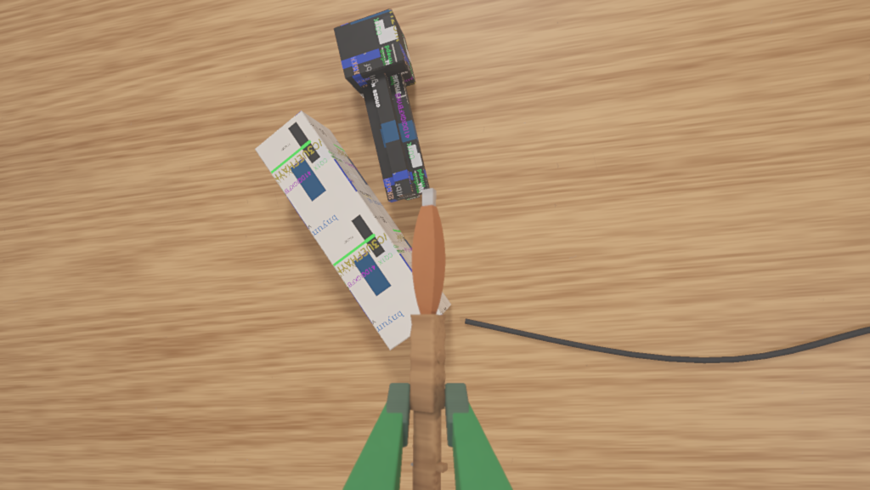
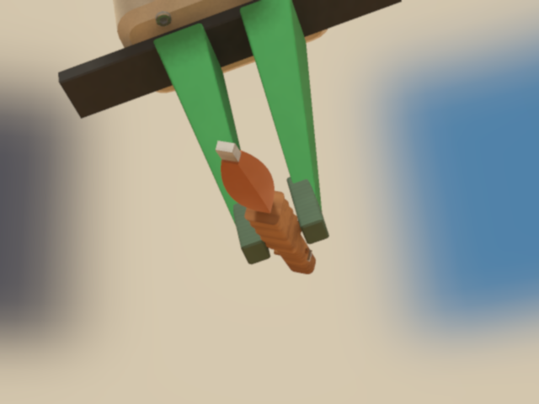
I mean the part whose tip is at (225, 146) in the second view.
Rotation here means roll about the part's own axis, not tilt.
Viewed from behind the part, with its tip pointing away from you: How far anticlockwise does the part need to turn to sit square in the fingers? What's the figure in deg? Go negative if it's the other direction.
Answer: -31
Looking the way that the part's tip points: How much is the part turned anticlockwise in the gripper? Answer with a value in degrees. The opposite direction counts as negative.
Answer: 31
